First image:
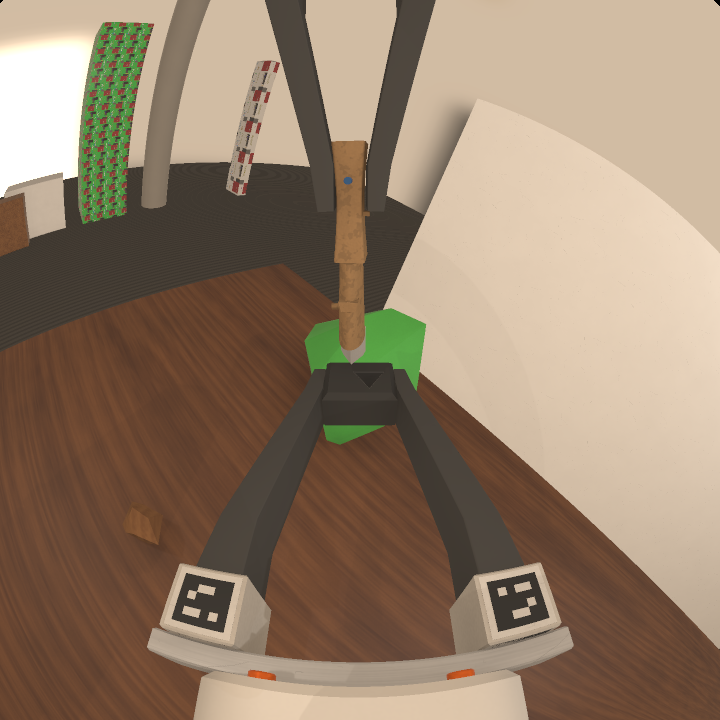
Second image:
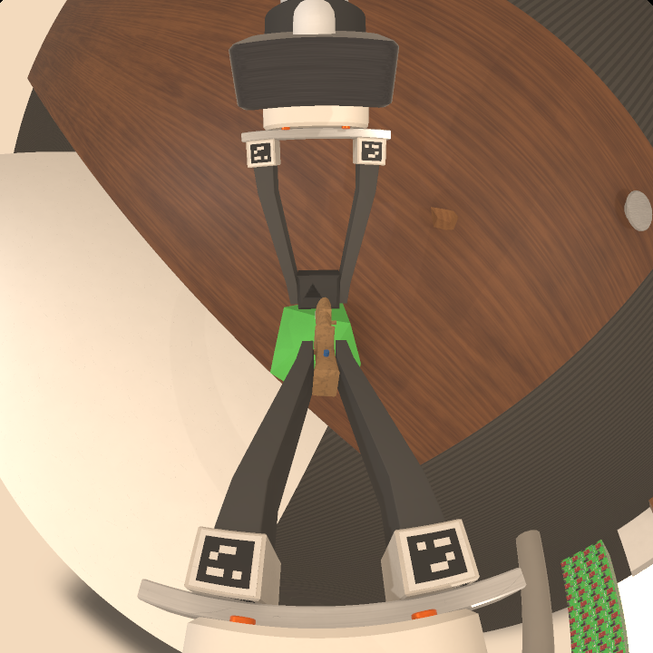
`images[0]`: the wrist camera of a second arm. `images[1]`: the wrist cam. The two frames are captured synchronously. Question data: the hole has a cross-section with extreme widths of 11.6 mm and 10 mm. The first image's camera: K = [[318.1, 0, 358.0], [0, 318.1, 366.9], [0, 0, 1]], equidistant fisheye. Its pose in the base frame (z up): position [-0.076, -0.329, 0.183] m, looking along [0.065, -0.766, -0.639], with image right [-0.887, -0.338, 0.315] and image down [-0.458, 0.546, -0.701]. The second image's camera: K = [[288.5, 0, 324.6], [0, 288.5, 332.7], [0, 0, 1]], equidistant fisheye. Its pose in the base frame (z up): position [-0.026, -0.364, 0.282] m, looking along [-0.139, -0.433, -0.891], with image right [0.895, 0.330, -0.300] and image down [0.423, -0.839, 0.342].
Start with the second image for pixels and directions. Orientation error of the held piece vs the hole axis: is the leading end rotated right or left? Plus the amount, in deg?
0 degrees
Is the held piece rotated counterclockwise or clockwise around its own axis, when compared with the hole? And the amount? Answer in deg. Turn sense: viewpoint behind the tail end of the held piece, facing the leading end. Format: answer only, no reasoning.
Clockwise, 6 degrees
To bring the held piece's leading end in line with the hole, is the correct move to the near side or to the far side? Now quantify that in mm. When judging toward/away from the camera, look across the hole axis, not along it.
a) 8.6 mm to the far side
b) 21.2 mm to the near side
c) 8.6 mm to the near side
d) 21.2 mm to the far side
c
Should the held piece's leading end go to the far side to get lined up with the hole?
No
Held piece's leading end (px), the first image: (352, 358)
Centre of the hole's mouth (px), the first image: (368, 376)
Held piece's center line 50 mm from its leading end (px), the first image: (351, 243)
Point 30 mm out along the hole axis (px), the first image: (370, 311)
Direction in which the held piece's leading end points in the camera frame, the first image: [0.00, 0.81, 0.58]
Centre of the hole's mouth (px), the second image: (312, 293)
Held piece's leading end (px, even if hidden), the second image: (323, 306)
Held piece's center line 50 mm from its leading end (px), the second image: (324, 342)
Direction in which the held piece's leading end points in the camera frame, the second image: [-0.02, -0.46, 0.89]
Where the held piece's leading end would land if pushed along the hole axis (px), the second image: (323, 304)
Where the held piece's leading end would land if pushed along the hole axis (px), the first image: (352, 364)
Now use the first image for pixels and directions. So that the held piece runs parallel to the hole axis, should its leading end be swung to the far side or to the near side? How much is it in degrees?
0 degrees
